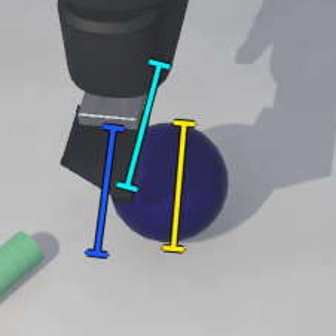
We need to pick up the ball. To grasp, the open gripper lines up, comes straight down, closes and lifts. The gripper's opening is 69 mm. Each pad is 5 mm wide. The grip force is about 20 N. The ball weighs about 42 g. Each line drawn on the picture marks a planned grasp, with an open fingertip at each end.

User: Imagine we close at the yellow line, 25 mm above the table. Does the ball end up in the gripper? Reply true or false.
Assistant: true
